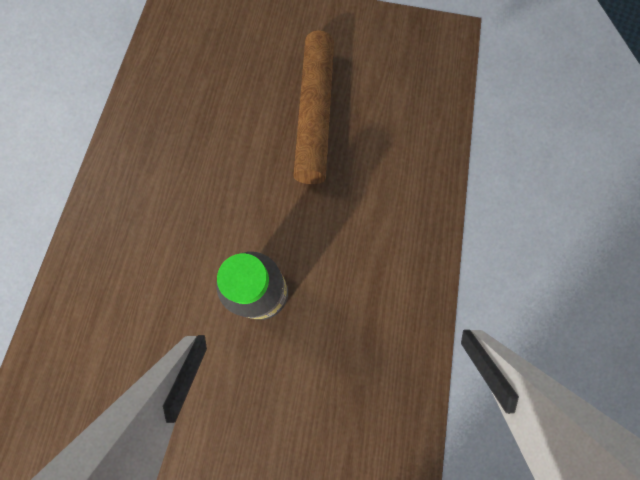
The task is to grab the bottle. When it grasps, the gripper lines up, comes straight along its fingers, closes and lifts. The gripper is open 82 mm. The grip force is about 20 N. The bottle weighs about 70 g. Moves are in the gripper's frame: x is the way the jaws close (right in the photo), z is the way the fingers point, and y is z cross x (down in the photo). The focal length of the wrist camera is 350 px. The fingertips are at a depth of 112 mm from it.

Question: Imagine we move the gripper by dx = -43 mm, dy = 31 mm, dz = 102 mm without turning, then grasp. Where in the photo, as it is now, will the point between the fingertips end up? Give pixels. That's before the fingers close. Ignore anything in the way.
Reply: [254, 282]

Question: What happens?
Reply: It's held firmly, and lifts cleanly.

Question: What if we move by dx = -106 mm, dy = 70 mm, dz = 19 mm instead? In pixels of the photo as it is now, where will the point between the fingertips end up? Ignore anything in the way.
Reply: [87, 451]

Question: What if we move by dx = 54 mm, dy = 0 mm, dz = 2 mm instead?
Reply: [497, 331]

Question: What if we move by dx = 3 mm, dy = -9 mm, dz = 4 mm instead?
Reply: [343, 309]

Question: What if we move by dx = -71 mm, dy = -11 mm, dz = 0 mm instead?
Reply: [102, 313]
